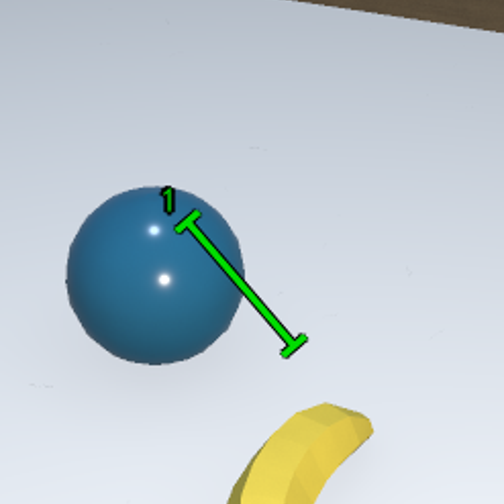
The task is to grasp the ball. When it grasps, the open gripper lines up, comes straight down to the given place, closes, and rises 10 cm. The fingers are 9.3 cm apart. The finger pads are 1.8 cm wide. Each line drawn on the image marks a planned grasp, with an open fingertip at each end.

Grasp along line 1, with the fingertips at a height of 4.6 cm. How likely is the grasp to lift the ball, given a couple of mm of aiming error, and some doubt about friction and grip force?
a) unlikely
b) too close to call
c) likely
a
